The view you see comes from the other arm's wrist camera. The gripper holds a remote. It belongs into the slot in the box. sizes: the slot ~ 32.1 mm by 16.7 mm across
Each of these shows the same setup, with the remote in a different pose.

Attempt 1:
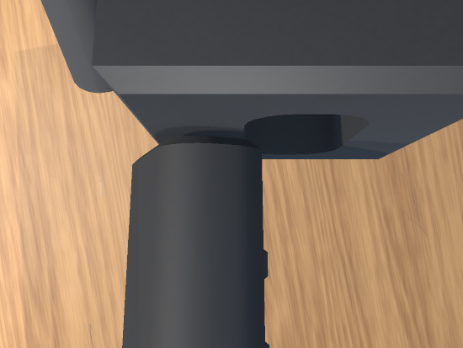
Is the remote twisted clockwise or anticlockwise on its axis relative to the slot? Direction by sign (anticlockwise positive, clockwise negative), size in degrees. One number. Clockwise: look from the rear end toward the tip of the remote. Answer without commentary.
-22
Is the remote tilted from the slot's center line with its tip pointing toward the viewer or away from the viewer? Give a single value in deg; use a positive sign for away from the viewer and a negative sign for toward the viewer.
0
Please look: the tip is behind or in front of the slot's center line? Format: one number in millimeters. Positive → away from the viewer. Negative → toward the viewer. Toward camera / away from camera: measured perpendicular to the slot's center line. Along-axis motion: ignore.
5.2

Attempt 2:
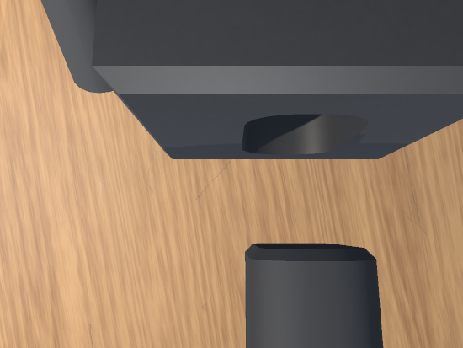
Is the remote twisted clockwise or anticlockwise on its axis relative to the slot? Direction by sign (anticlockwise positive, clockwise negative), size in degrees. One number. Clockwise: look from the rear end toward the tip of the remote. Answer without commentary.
0
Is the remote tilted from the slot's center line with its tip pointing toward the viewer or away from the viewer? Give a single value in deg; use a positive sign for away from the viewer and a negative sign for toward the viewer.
0
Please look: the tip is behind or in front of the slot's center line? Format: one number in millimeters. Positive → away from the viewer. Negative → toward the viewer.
0.0

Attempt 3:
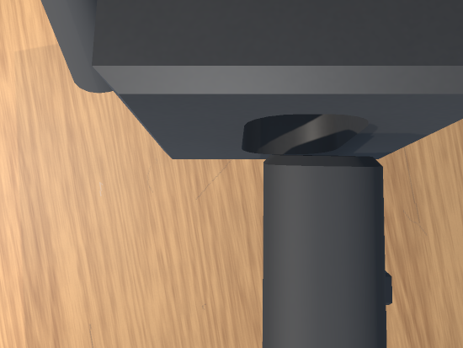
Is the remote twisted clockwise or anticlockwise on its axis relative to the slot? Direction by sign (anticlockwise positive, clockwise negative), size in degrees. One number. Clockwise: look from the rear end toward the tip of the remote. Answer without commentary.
3
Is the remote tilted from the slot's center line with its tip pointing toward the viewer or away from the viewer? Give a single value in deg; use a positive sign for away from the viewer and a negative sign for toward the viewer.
-9
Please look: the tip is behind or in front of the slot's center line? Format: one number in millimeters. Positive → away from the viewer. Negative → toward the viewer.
2.0

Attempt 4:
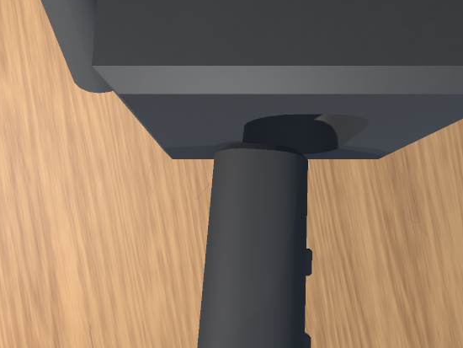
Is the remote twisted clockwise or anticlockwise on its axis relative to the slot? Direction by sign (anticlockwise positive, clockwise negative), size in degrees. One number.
0
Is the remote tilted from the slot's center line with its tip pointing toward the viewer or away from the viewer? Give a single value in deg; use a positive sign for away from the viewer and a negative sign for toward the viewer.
5
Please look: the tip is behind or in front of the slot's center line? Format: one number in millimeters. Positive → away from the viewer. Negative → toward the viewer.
16.1

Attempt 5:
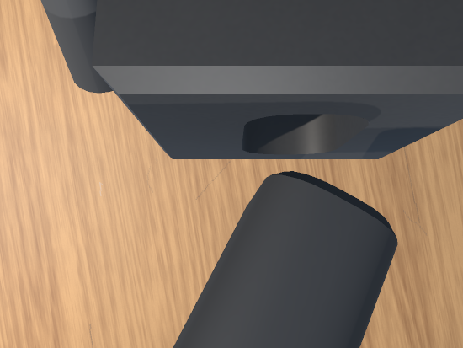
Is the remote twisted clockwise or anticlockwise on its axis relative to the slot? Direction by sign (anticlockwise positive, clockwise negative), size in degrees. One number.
-3
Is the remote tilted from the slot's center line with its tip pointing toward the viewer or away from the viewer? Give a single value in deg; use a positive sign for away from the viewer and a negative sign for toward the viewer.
15
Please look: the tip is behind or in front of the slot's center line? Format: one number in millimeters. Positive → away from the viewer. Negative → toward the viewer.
-8.4

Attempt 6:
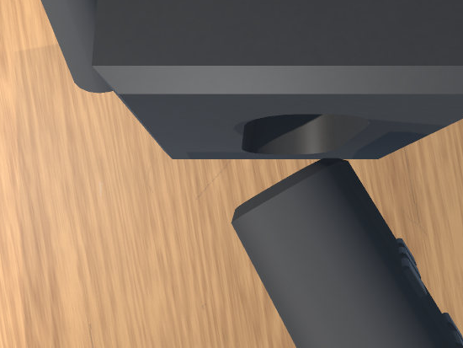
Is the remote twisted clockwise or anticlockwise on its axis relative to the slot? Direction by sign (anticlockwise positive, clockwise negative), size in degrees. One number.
19
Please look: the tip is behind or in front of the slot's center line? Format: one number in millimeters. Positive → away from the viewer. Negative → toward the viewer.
-2.3

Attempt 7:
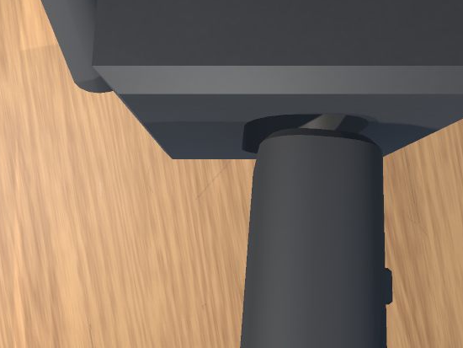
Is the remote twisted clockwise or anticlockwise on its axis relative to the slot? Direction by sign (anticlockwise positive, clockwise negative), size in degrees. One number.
0
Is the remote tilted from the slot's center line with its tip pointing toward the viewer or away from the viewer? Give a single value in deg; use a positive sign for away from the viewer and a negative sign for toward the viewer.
6
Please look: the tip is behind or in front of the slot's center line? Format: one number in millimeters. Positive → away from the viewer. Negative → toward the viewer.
-1.2

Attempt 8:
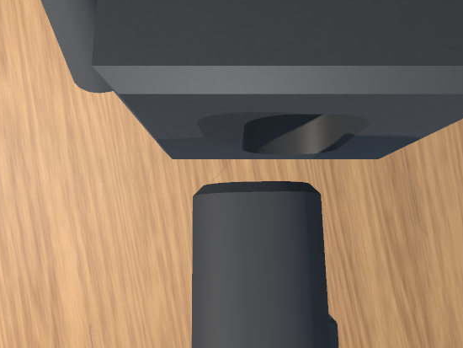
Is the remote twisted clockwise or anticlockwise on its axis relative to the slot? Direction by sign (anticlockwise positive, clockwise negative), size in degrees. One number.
3
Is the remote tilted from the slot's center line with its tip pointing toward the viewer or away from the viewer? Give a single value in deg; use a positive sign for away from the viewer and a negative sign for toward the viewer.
0
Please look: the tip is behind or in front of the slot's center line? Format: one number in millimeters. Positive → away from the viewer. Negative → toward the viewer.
-4.2
